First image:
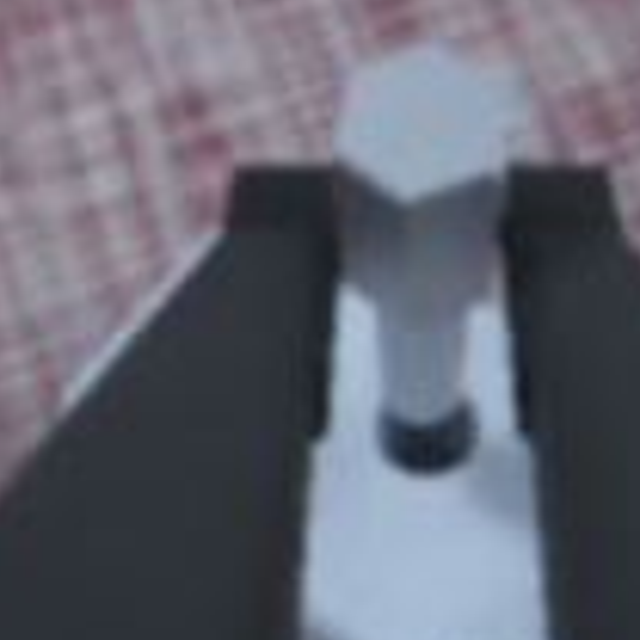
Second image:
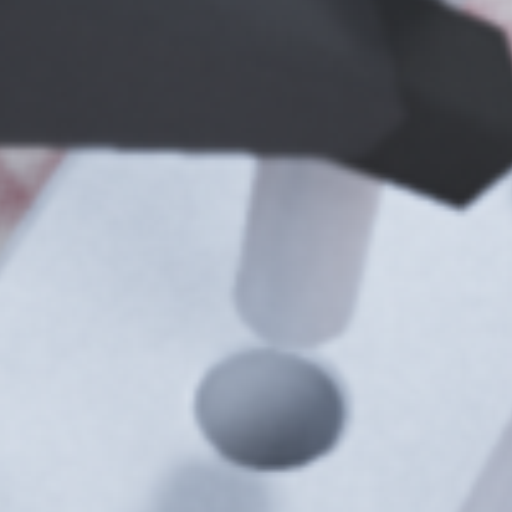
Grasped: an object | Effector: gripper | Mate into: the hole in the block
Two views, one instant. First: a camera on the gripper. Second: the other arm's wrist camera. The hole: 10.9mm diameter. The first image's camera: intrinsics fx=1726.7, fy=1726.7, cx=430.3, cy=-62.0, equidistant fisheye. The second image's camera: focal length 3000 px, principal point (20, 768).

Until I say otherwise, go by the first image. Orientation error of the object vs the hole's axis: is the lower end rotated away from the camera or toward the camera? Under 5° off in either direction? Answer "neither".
neither
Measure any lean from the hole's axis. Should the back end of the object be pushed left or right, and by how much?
Left, 2°
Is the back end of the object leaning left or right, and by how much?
Right, 2°
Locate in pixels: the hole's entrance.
(426, 427)
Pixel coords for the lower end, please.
(421, 383)
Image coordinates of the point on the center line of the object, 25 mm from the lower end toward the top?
(421, 280)
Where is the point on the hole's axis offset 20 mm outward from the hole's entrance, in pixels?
(418, 357)
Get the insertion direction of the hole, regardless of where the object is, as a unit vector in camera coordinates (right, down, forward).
[0.04, 0.58, 0.82]
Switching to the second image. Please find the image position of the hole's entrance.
(269, 403)
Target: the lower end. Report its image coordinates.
(294, 298)
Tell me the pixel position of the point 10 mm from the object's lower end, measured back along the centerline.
(313, 206)
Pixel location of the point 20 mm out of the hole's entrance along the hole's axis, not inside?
(301, 220)
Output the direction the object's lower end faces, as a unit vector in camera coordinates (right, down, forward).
[-0.04, 0.46, 0.89]
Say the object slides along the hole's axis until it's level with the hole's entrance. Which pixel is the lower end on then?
(276, 402)
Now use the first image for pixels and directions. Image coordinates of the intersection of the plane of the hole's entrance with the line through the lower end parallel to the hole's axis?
(426, 422)
